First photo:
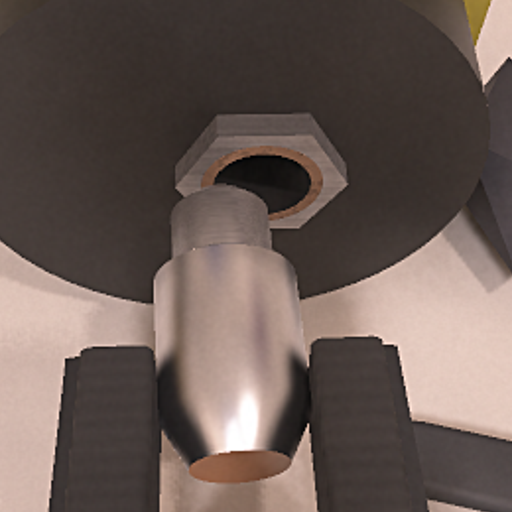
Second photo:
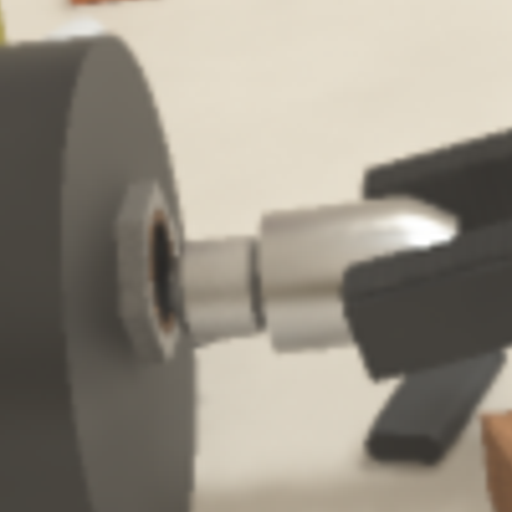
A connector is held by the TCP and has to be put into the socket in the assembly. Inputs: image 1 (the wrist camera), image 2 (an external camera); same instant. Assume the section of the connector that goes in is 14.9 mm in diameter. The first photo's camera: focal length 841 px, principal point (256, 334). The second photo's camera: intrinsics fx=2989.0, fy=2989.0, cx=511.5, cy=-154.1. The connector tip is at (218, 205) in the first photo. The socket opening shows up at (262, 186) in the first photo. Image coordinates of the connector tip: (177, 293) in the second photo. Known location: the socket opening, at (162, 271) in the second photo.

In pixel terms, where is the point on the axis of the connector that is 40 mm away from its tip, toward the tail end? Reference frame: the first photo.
(238, 452)

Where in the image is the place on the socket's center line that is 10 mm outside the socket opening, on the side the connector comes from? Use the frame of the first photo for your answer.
(265, 239)

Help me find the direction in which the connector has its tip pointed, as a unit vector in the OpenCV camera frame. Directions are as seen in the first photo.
[-0.09, -0.89, 0.45]

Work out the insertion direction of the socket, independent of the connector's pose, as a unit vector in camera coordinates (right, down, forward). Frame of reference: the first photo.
[-0.05, -0.89, 0.46]

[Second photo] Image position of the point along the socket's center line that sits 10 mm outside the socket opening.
(228, 265)

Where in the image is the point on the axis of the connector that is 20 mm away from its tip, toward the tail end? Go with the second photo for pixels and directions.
(311, 278)

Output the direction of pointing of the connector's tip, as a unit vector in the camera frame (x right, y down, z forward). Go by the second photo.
[-0.99, 0.12, 0.05]

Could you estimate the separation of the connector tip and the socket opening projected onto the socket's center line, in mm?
3.2 mm

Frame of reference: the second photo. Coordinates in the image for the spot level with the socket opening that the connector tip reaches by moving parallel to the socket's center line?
(156, 295)

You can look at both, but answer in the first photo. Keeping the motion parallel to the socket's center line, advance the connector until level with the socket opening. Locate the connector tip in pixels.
(217, 188)
